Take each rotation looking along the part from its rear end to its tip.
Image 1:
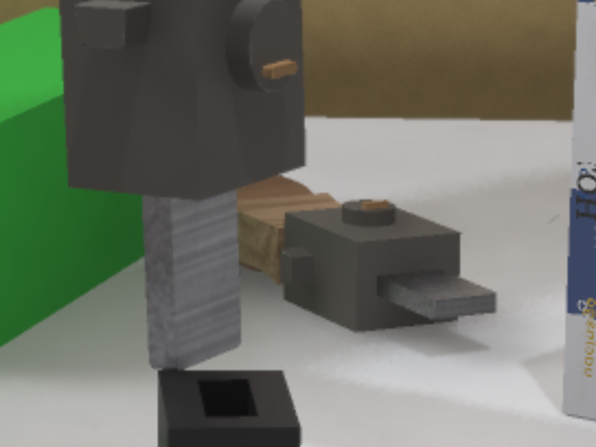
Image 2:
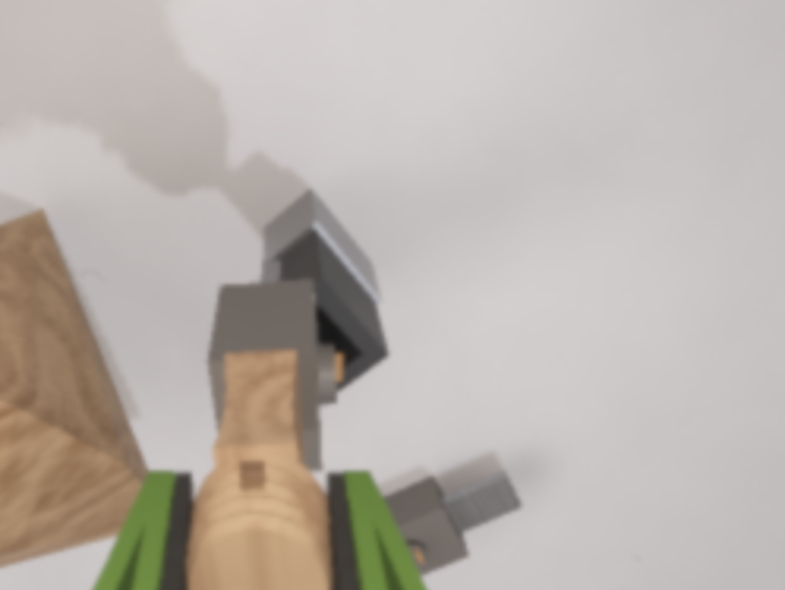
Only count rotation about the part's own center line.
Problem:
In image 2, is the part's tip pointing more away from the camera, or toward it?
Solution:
Away

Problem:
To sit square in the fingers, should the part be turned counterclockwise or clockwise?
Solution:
Clockwise
